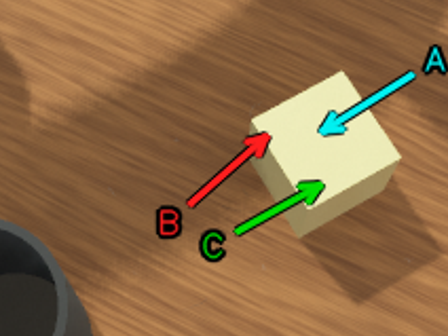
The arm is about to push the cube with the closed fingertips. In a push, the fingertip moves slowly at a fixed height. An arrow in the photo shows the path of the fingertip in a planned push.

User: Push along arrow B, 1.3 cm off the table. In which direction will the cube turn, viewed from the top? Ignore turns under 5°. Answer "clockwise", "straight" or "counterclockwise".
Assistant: clockwise
